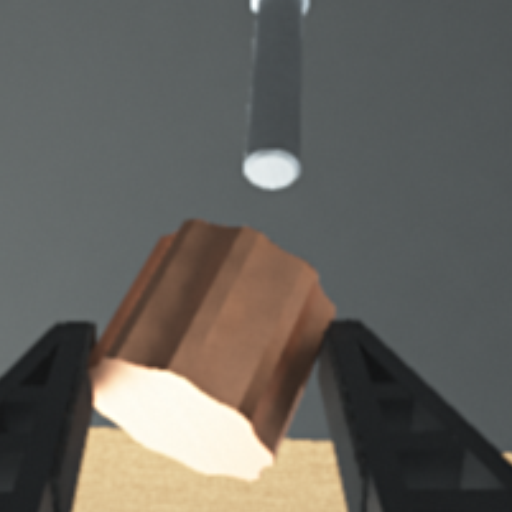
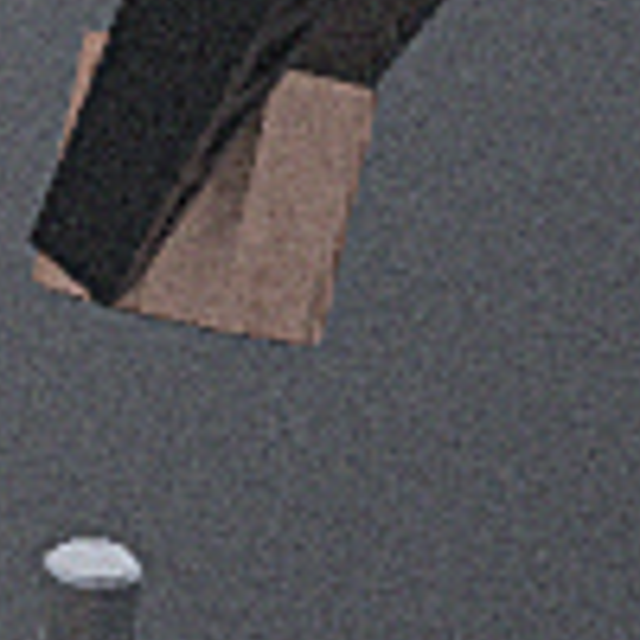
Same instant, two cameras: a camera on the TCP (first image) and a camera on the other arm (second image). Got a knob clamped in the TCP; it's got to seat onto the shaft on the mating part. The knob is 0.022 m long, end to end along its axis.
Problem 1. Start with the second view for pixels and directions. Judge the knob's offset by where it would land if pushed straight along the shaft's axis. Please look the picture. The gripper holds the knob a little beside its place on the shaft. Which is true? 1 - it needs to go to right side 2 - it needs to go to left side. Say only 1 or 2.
2
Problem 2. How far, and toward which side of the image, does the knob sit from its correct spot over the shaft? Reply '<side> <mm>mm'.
right 4.9mm
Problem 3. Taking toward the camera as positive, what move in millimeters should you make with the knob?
0.7 mm
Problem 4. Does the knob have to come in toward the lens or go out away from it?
in
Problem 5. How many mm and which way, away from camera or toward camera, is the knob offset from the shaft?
0.7 mm away from the camera.
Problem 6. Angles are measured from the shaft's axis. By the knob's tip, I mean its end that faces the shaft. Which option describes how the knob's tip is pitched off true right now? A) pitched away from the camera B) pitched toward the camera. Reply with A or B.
B
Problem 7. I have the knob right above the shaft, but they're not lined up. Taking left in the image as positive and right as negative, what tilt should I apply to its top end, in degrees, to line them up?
7°
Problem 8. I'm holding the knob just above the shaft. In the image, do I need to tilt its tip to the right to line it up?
Yes
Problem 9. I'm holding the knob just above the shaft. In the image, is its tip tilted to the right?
No
